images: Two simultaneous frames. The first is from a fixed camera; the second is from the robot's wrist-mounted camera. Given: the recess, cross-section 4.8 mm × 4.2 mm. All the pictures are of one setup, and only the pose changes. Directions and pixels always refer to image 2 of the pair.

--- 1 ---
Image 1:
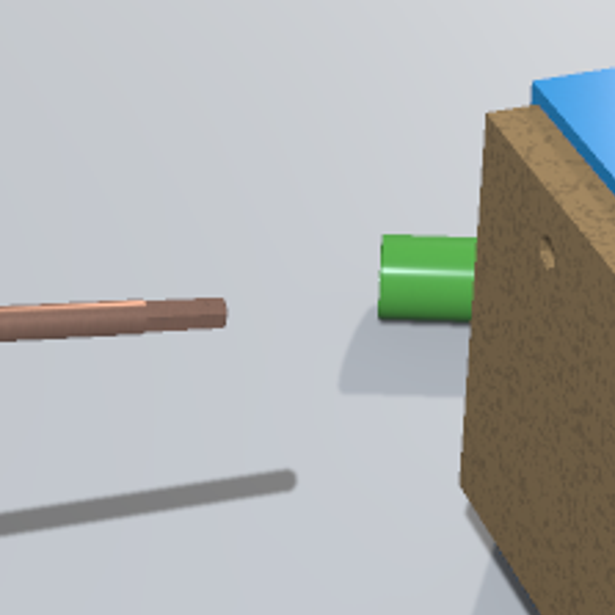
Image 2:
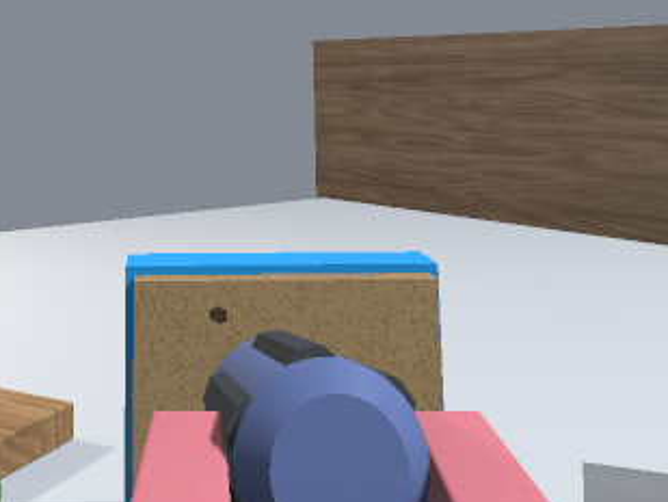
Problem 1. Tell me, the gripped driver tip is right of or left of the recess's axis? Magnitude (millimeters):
1.1 mm left
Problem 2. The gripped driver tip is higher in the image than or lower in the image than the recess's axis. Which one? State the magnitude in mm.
0.4 mm lower
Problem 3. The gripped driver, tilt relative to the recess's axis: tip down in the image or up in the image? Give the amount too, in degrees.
10.9 degrees down
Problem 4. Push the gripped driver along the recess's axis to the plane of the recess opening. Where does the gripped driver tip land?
[213, 317]

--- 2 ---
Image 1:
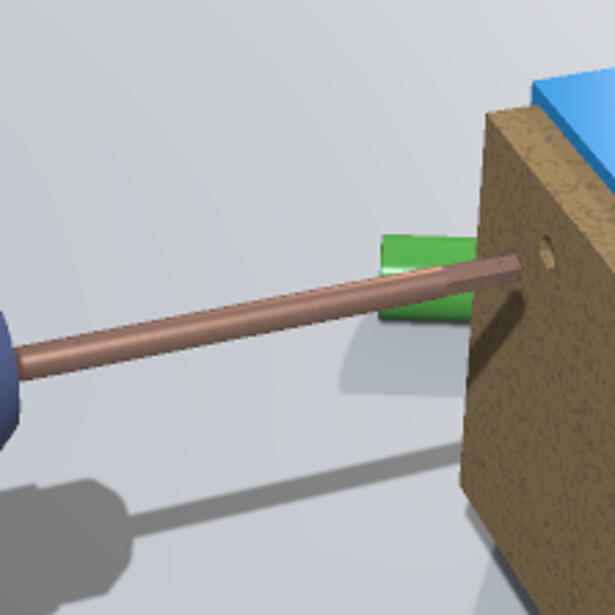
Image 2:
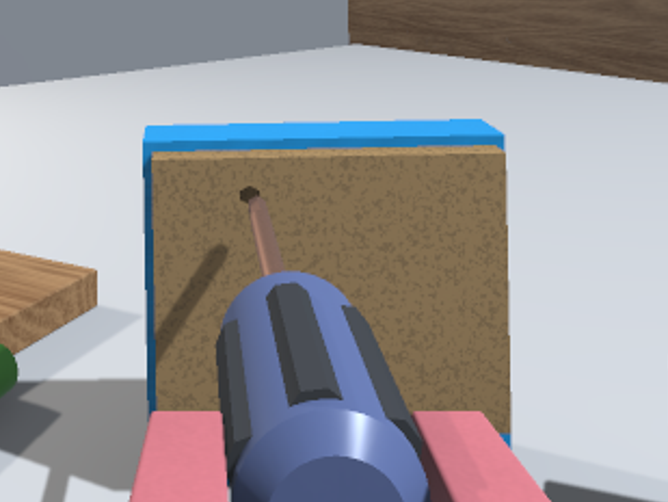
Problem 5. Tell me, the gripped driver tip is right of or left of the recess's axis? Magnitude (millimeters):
1.0 mm right
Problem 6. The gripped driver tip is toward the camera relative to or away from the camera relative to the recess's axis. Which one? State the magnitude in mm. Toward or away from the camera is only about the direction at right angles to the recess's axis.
0.7 mm away
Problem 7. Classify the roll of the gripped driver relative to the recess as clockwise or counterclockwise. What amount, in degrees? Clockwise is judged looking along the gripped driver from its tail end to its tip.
1.1 degrees clockwise
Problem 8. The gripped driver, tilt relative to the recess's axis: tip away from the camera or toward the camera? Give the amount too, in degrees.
0.0 degrees
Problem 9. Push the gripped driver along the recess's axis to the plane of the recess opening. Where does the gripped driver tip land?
[255, 198]
